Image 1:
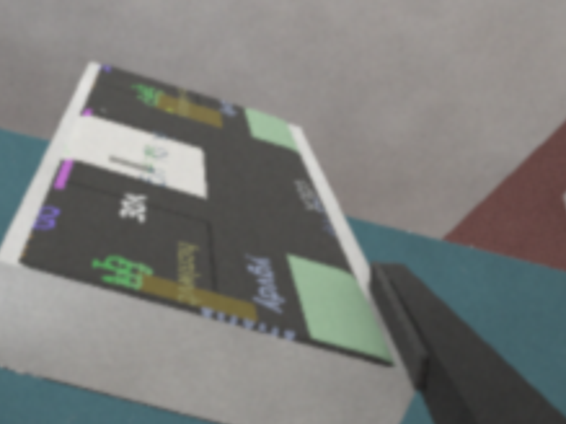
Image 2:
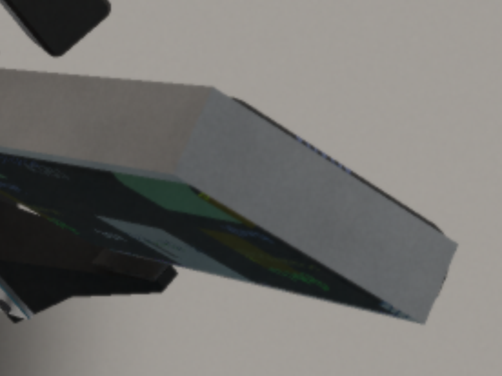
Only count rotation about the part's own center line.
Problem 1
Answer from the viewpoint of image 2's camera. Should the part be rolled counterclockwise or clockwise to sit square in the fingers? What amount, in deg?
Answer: 19° clockwise
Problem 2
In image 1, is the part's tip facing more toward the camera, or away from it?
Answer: Away
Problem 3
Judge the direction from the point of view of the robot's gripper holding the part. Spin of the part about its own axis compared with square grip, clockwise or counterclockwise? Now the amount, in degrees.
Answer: 19° clockwise
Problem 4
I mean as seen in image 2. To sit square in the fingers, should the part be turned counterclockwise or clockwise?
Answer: Clockwise
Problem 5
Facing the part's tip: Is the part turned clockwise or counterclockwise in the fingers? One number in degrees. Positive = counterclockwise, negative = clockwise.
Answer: 19
